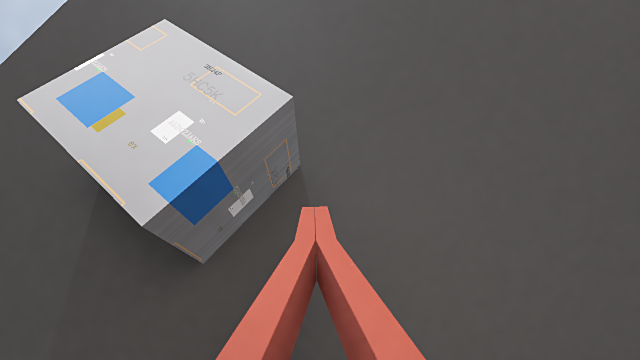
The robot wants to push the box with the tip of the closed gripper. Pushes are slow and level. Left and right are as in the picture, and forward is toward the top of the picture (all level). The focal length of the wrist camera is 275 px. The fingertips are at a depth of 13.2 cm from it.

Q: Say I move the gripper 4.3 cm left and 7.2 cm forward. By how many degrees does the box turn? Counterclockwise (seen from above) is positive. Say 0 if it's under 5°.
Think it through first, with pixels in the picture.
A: The push goes from (315, 224) to (245, 111).
In the picture, it goes mostly up.
The center of mass is at (183, 138). Projected to the push's height, it's at (163, 108).
The push's line passes right of the center of mass.
Pushing up, right of the center of mass, turns it counterclockwise.
Answer: 14
